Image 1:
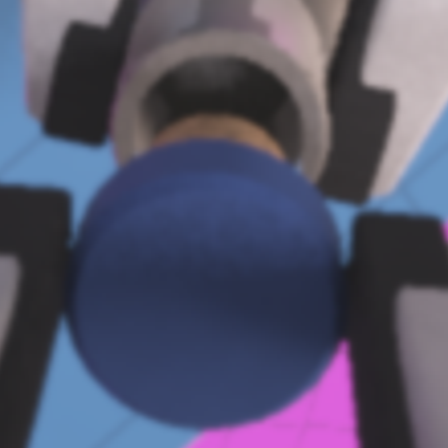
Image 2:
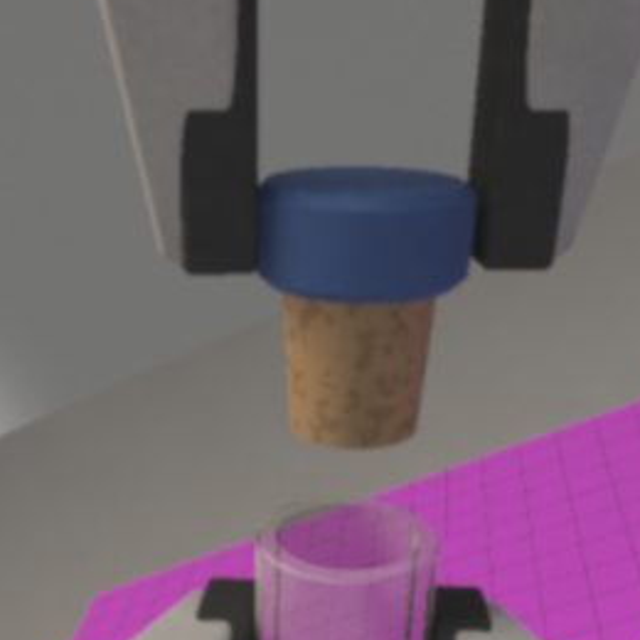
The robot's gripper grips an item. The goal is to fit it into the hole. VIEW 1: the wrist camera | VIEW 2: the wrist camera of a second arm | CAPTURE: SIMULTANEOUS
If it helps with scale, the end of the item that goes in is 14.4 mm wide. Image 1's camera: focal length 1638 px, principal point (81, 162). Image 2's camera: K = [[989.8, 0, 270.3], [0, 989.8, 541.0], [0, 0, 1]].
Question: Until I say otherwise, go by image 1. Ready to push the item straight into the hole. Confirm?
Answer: Yes. It's lined up and straight, so guide it straight in.
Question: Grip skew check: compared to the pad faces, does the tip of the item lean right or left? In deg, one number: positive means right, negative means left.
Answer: 0
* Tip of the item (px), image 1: (213, 188)
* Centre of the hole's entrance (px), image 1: (218, 135)
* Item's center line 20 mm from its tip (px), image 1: (205, 289)
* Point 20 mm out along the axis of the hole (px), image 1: (211, 220)
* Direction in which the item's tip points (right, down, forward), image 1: [0.10, -0.35, 0.93]
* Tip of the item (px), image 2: (353, 424)
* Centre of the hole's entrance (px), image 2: (347, 535)
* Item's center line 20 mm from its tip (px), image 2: (362, 222)
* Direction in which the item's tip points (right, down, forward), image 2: [0.00, 0.88, 0.47]
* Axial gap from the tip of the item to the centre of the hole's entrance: 12.6 mm
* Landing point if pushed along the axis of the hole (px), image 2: (347, 534)
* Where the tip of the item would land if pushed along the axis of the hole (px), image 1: (217, 136)
